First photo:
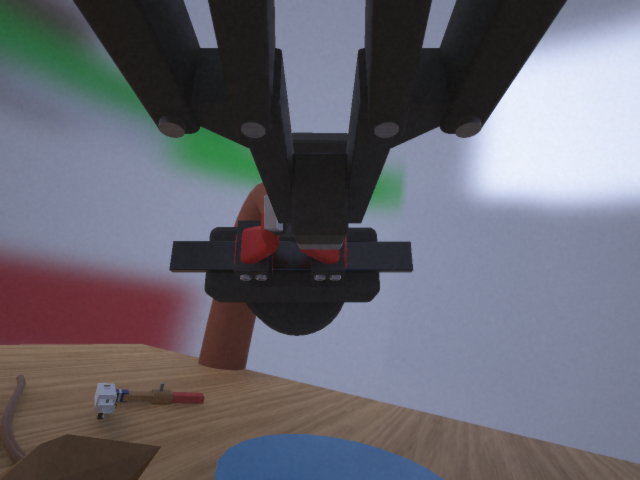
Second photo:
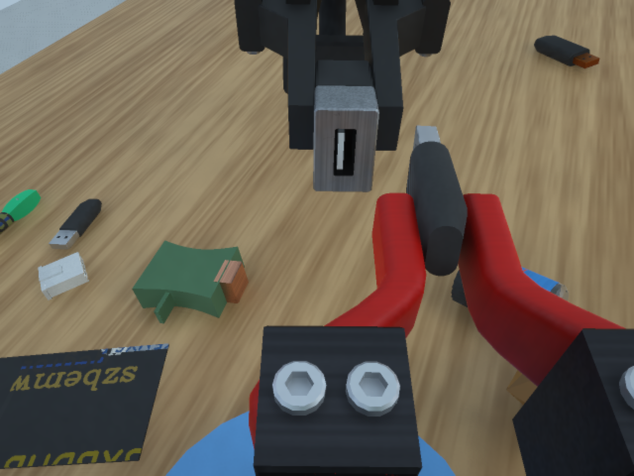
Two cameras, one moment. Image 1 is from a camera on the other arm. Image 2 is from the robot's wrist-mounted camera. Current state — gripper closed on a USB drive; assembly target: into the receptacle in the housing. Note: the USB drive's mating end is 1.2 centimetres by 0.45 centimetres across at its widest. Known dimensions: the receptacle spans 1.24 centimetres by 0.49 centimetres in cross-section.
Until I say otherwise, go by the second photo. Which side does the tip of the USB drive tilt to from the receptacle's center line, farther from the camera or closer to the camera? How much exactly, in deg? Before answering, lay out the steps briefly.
If it were straight, the USB drive would be seen about 30° from end-on
It's seen about 23° from end-on
Its back end leans 30 - 23 = 7° closer to the camera, so its tip points farther from the camera
So: 7 degrees farther

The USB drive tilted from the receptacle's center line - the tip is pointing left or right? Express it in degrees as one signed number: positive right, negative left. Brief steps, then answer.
Tip at [422, 151]
30 mm back along its center line: [436, 216]
If it were straight, that would be at [447, 232]
The difference has a component of 9.6 px left
At about 5.78 px/mm, that's 9.6 / 5.78 = 1.7 mm
Its back end leans asin(1.7 / 30) = 3° that way, so its tip points right
So: 3
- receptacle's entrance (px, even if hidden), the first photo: [319, 217]
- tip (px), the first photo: [270, 212]
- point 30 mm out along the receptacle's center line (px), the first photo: [319, 232]
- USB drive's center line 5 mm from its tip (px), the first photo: [273, 213]
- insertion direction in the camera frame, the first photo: [0.00, -0.15, -0.99]
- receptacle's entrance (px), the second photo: [344, 153]
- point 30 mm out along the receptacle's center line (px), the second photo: [349, 231]
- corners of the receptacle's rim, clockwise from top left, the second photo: [334, 128], [356, 128], [353, 176], [333, 175]
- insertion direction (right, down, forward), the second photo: [0.02, -0.62, 0.79]
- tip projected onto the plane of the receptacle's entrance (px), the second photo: [420, 144]
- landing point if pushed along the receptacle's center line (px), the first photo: [269, 210]

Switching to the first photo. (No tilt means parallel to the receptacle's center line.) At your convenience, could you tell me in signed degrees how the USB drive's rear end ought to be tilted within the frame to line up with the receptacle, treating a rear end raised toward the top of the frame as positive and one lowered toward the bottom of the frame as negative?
-6°

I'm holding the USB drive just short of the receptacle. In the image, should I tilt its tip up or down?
Up
